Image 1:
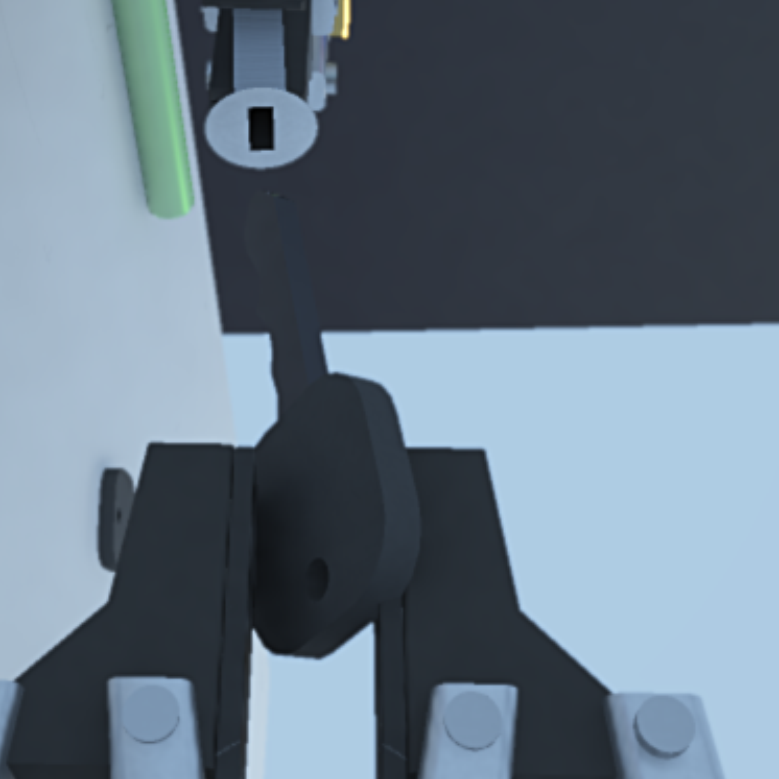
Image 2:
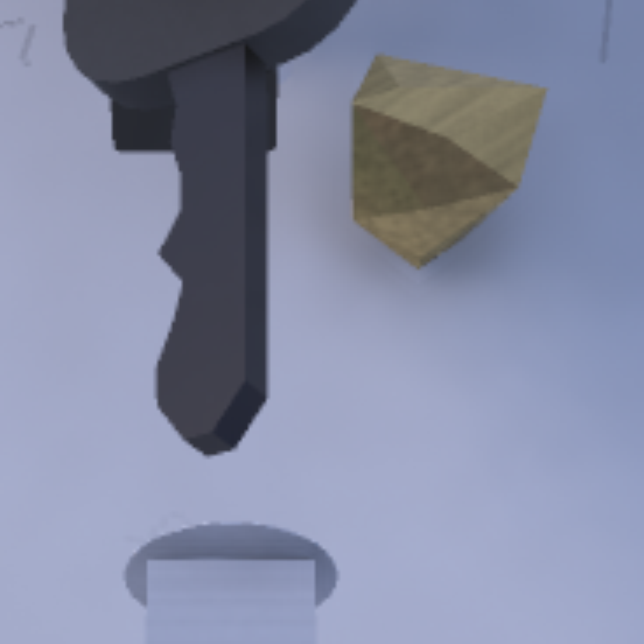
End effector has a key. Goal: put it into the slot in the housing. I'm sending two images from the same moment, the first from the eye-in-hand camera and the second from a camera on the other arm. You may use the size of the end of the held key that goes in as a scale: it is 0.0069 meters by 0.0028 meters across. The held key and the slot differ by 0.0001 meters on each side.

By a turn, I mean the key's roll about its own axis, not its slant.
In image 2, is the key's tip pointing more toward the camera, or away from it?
toward
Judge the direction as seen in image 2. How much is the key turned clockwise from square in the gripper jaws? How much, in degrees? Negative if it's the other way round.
-31
